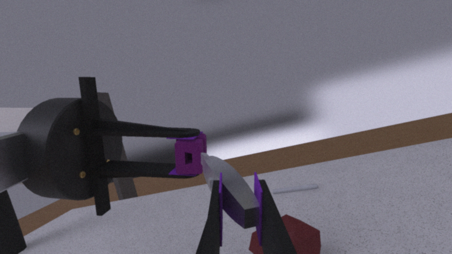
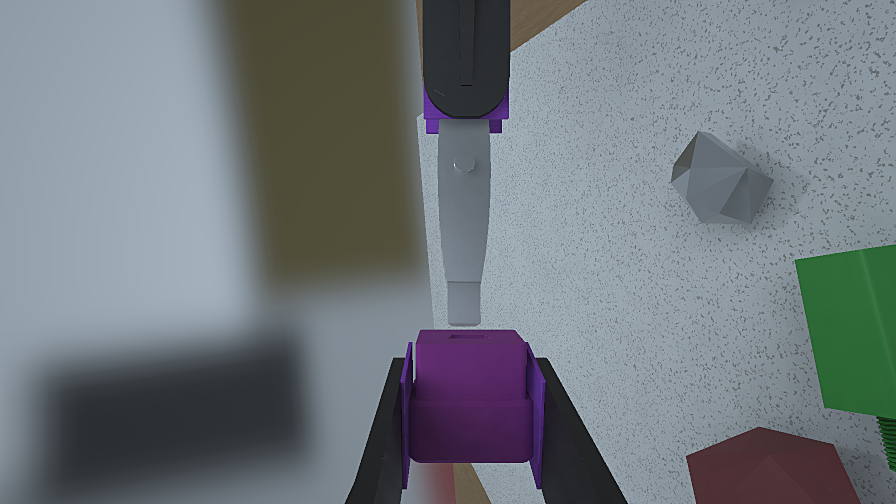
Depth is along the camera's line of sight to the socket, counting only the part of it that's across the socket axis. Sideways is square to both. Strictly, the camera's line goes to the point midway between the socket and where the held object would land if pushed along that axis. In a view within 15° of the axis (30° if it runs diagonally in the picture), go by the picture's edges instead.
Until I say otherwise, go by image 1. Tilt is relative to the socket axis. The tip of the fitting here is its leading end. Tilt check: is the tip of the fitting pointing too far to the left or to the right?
left
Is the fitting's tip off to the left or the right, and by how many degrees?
The left, 18.0°
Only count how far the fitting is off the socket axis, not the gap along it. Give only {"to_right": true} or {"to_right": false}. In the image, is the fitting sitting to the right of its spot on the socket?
{"to_right": true}
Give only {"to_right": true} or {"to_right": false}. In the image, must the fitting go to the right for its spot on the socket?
{"to_right": false}
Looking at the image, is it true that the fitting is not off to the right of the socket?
No
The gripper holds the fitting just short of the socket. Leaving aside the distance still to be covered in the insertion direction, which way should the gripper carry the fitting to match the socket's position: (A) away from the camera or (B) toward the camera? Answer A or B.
A
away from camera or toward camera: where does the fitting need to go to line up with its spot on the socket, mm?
away from camera, 5 mm
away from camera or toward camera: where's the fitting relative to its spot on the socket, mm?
toward camera, 5 mm
